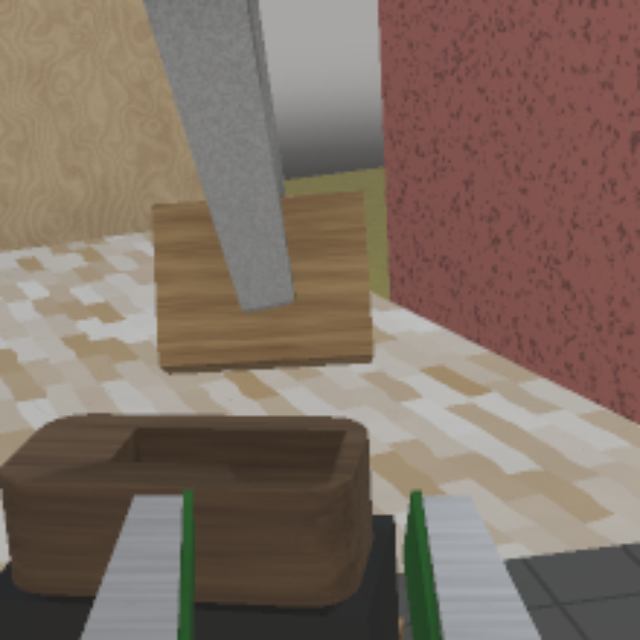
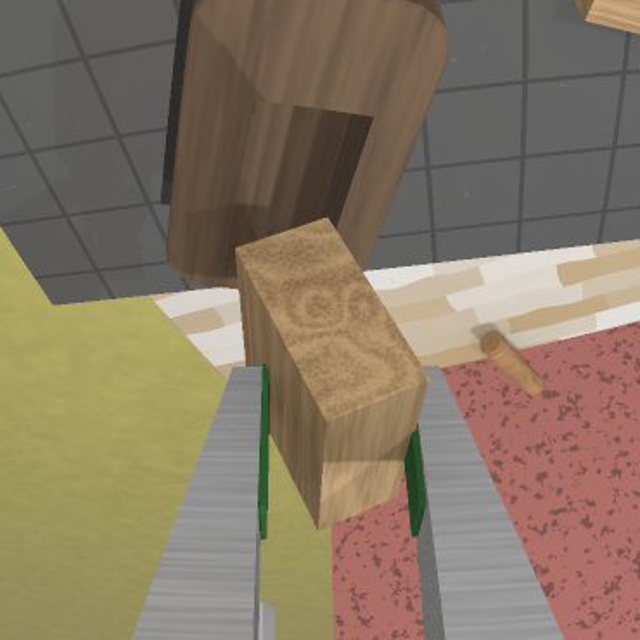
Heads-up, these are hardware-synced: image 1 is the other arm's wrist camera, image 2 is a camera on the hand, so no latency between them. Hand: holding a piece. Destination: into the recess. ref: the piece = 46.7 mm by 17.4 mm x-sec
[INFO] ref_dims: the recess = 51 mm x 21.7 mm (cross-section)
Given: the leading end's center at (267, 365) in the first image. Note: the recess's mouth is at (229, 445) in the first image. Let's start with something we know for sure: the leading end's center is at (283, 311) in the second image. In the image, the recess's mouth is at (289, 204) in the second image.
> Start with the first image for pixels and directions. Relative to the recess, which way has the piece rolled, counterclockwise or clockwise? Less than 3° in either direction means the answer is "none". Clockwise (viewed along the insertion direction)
Counterclockwise
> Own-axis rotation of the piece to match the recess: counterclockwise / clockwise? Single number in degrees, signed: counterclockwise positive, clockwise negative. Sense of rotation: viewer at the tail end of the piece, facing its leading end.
-10
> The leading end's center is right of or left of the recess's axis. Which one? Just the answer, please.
Right
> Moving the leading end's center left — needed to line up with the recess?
Yes
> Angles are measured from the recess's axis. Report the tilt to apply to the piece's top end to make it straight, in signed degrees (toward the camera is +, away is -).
+24°
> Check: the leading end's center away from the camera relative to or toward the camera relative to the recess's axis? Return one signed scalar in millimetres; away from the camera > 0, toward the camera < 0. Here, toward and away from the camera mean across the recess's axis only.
-1.8
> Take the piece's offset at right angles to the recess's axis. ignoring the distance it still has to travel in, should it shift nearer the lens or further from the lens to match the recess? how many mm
further from the lens, 1.8 mm
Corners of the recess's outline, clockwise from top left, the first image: (137, 427), (347, 430), (332, 466), (108, 461)
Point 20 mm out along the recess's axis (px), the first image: (223, 362)
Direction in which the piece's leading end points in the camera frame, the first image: [0.05, 0.99, -0.14]
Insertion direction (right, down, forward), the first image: [0.07, 0.96, 0.27]
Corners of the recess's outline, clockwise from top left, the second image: (254, 99), (373, 116), (316, 286), (221, 275)
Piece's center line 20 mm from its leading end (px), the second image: (327, 392)
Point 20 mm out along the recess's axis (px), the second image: (289, 283)
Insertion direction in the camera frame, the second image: [0.00, -0.77, 0.63]
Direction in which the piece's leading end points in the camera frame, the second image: [-0.41, -0.70, 0.58]
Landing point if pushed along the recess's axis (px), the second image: (284, 236)
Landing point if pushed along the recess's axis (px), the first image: (273, 445)
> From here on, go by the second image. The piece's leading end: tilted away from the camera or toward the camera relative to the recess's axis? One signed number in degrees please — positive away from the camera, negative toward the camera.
+1
